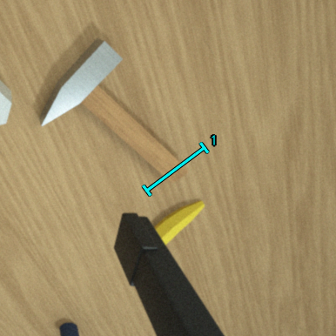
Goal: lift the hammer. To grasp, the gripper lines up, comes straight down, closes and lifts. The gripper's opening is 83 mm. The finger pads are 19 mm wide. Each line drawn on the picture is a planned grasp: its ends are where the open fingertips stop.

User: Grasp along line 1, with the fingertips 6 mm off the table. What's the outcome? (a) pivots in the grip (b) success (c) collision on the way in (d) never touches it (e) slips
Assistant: a
